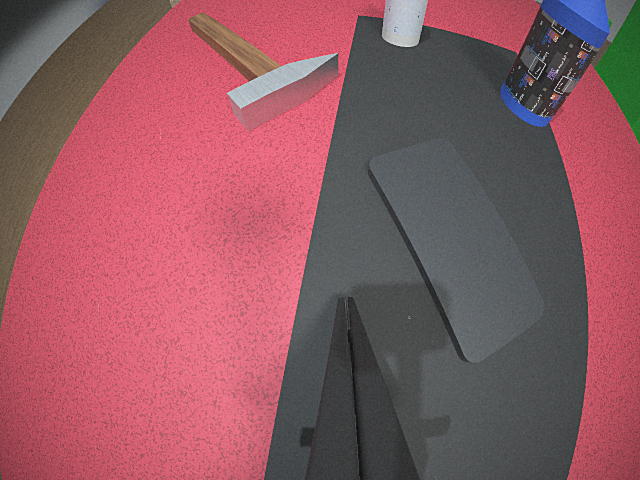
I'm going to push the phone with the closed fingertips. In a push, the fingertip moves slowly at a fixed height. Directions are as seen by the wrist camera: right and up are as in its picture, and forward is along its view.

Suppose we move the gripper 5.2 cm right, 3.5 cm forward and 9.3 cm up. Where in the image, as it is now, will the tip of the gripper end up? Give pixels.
[409, 165]

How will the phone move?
It slides, and turns clockwise by about 20° (seen from above).
